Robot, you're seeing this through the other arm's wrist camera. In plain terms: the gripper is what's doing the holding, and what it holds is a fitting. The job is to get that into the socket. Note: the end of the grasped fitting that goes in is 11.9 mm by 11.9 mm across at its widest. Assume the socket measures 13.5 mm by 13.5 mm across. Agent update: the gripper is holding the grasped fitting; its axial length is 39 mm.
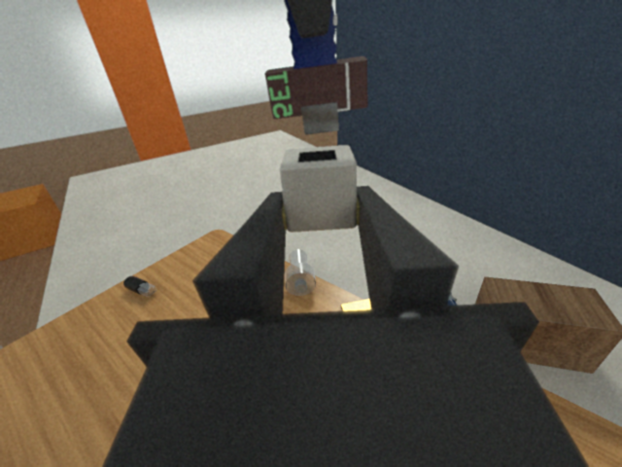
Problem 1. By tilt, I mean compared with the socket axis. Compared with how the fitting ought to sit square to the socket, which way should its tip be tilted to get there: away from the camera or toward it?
Toward it
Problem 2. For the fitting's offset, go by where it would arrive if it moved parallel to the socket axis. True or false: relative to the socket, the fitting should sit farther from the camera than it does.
False
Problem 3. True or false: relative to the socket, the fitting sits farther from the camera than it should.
True
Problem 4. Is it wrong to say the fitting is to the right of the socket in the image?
No
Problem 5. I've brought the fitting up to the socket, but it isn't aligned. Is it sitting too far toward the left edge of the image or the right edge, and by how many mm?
The right edge, 2 mm
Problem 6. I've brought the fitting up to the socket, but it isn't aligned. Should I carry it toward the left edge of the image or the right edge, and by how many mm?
The left edge, 2 mm
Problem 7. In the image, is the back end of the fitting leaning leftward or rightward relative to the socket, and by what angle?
Leftward, 3°
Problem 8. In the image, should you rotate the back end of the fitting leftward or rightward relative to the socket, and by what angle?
Rightward, 3°
